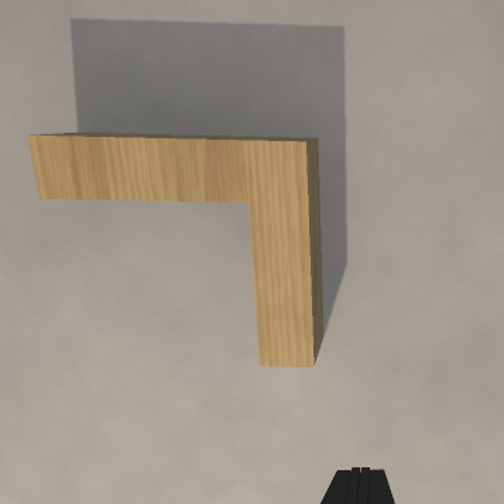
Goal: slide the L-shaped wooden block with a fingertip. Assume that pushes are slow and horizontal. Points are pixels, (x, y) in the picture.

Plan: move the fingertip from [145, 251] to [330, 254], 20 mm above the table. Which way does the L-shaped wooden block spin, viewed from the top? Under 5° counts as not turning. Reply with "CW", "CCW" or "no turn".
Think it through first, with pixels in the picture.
In the picture, it goes mostly right.
The center of mass is at [230, 213].
The push's line passes below the center of mass.
Pushing right, below the center of mass, turns it counterclockwise.
Answer: CCW
